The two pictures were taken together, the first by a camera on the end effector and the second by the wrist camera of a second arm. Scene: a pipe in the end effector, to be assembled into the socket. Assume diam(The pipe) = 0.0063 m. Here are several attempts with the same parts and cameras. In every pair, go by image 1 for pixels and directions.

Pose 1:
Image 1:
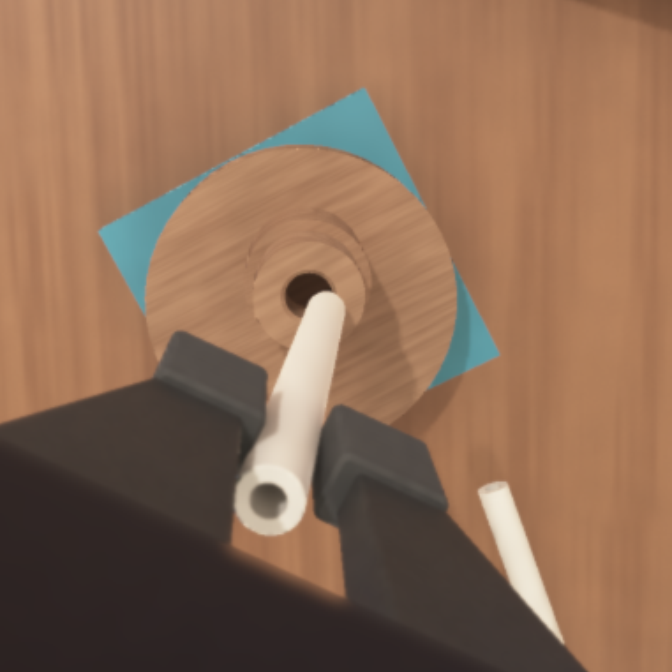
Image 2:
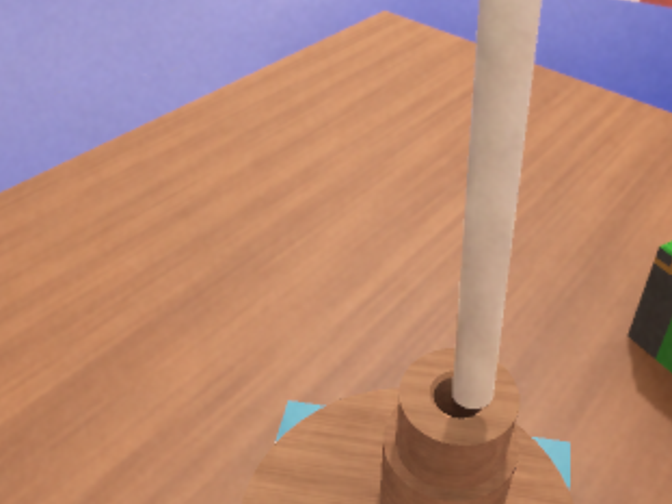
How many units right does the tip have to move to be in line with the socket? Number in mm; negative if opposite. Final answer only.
-3
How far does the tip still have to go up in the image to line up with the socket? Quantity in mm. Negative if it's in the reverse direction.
1
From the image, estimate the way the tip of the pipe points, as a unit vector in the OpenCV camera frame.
[0.18, -0.16, 0.97]

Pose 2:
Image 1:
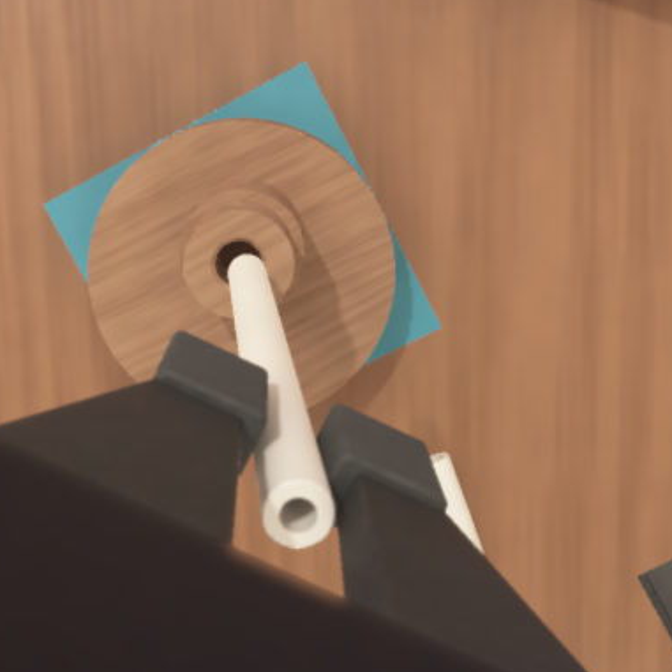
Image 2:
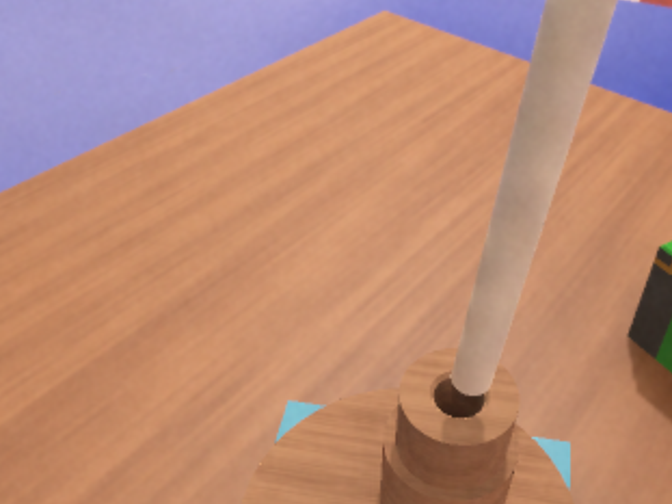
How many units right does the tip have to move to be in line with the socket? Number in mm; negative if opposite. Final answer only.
-2
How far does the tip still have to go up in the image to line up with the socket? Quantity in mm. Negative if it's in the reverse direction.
0
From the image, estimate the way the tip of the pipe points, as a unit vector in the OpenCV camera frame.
[0.02, -0.24, 0.97]

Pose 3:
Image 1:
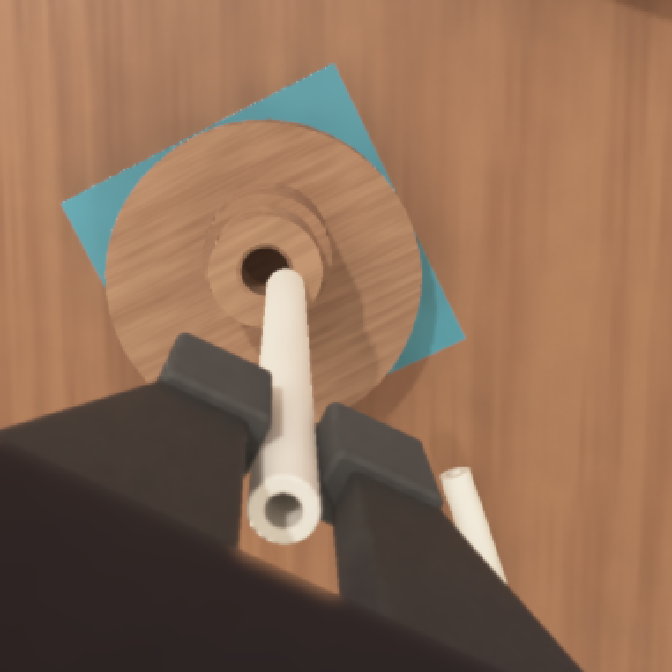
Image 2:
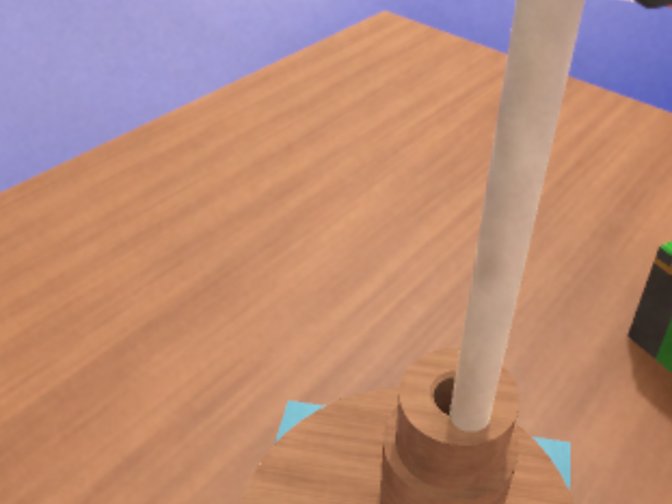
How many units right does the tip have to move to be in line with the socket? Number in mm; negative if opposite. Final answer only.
-3
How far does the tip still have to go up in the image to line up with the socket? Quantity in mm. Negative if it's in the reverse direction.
2
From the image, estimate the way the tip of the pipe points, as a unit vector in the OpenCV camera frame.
[0.10, -0.21, 0.97]
